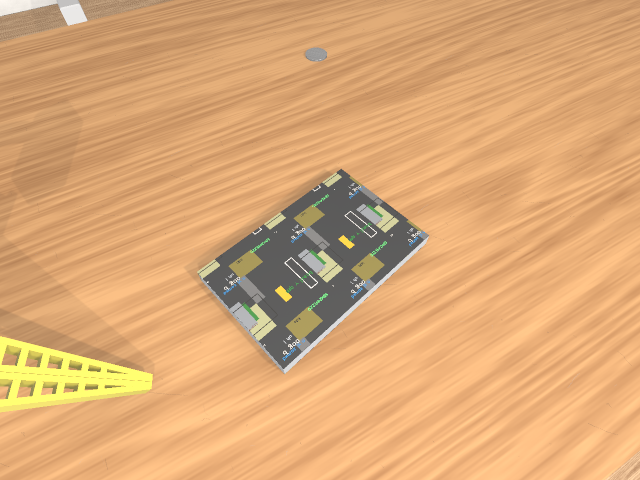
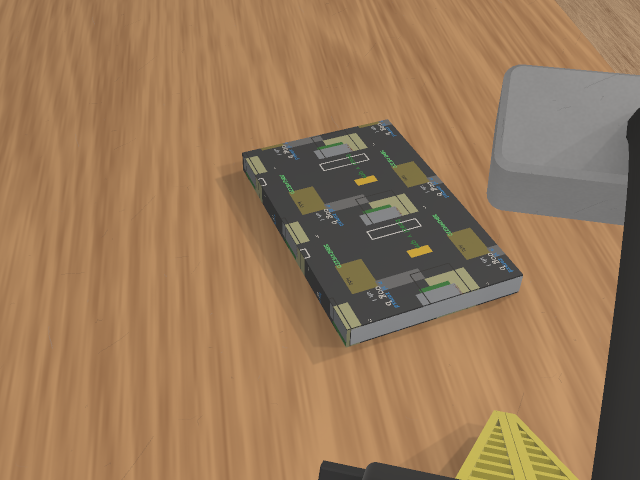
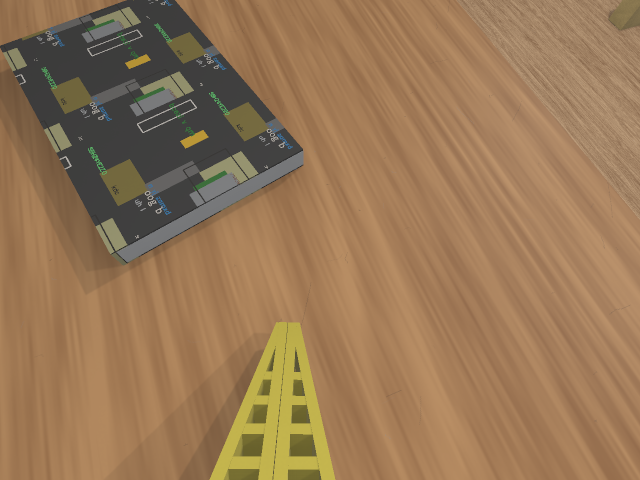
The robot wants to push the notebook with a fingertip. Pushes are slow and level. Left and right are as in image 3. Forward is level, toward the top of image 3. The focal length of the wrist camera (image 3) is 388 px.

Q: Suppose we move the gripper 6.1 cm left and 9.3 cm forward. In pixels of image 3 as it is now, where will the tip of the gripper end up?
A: [168, 138]

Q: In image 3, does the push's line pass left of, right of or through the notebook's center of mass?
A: Through it

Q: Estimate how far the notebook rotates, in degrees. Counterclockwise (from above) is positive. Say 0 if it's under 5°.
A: 0
